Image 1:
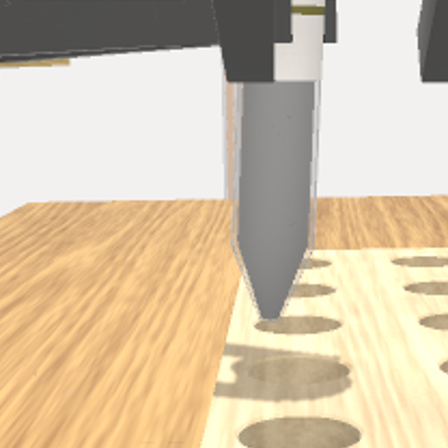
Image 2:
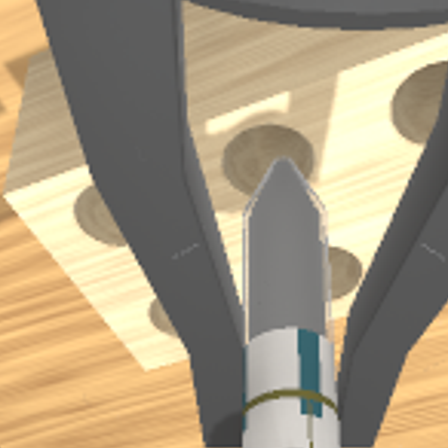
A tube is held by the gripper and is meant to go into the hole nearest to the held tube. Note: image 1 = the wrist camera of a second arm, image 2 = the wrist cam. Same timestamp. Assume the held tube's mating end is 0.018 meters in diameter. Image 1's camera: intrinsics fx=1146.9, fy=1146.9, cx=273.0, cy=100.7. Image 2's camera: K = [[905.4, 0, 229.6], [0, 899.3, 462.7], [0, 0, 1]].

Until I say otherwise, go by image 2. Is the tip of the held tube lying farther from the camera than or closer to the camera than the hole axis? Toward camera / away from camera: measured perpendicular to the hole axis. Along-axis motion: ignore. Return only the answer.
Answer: Closer
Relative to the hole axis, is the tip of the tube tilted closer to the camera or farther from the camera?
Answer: Closer
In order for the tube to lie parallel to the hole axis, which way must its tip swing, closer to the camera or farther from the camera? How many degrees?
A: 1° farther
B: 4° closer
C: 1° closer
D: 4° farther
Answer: D
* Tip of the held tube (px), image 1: (269, 320)
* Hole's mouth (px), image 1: (298, 368)
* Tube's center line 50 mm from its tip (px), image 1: (278, 90)
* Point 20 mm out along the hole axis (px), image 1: (296, 274)
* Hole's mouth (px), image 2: (268, 165)
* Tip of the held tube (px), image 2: (282, 163)
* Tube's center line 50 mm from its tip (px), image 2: (287, 345)
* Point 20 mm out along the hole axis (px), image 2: (270, 224)
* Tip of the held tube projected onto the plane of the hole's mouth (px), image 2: (281, 137)
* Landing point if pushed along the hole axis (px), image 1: (270, 362)
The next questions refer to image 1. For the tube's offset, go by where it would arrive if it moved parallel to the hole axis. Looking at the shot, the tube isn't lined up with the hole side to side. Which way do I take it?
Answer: Right
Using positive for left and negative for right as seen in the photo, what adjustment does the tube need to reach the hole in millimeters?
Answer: -6.0 mm
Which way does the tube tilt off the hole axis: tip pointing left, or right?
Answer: Left
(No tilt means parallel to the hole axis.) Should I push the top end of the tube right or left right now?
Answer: Left
